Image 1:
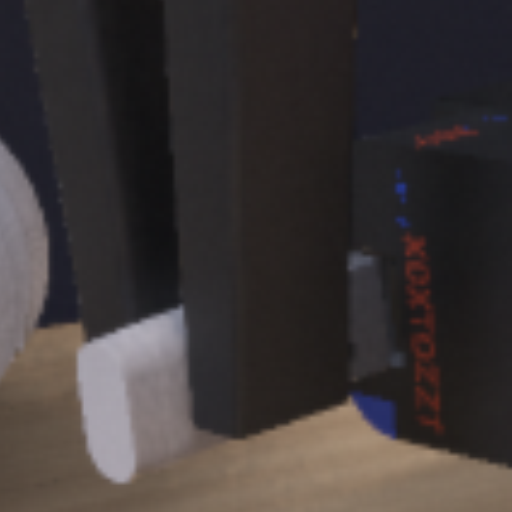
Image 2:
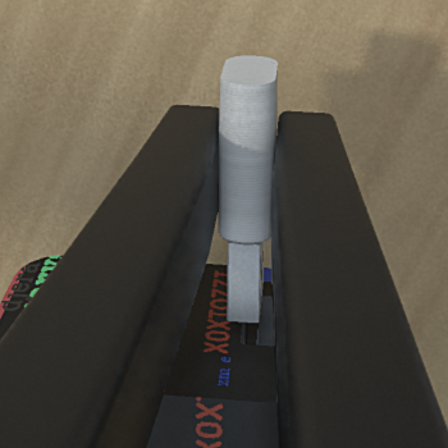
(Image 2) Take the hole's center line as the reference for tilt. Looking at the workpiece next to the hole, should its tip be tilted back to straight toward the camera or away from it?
Its tip should be tilted back away from the camera.
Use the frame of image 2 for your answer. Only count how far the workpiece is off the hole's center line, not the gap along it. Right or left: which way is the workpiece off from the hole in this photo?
It's off to the left.
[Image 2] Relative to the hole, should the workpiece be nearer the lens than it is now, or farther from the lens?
Farther
